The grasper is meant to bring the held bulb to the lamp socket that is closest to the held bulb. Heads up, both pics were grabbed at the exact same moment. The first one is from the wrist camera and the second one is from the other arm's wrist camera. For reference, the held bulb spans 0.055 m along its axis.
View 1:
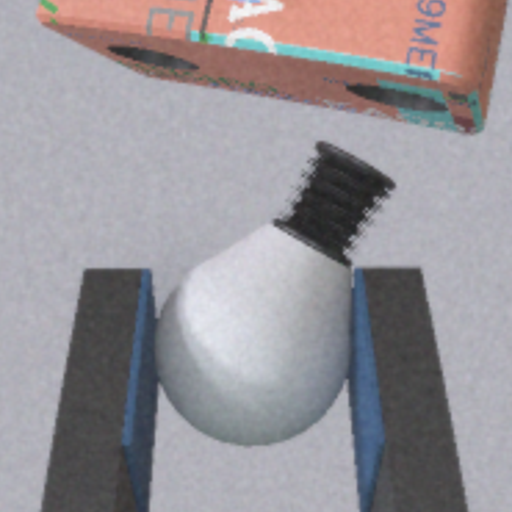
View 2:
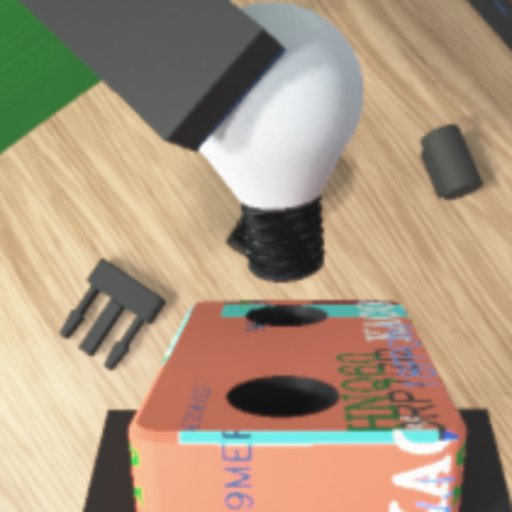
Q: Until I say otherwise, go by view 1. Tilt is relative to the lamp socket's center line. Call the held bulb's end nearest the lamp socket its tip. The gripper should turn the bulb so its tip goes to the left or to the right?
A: So the tip goes to the left.

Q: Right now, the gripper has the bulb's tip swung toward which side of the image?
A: Right

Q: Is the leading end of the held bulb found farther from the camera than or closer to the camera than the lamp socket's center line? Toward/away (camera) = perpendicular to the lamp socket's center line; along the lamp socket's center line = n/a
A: Farther

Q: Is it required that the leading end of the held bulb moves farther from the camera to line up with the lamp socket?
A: No
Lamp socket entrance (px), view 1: x=397, y=98
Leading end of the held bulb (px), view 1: x=357, y=162
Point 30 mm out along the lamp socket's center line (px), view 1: x=361, y=264
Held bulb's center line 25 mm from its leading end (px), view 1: x=288, y=285
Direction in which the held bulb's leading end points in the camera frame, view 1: [0.49, -0.87, -0.04]
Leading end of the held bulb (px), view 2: x=286, y=264
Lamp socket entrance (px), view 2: x=286, y=315
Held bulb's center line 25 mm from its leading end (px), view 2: x=276, y=154
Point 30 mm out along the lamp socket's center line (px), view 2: x=286, y=181
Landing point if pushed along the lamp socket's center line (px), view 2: x=286, y=320
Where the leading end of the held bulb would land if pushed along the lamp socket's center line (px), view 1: x=372, y=94

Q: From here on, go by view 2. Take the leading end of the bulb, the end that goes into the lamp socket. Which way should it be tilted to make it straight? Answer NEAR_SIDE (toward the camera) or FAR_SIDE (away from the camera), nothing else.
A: NEAR_SIDE

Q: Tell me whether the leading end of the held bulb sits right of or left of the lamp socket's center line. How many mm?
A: 0 mm
